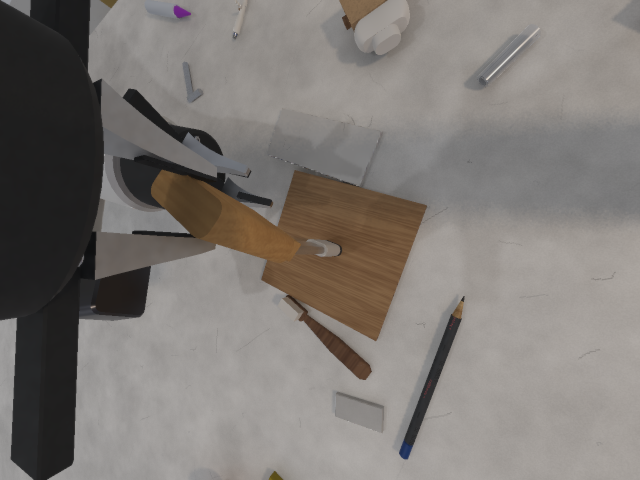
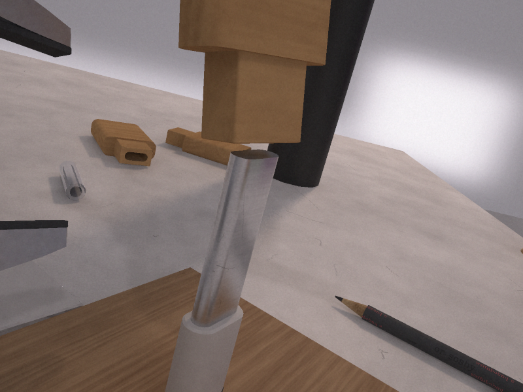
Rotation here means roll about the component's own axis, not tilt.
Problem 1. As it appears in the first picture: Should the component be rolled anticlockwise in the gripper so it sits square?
Yes
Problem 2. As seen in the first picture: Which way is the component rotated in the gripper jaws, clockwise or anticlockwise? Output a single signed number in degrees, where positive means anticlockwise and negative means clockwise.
-32
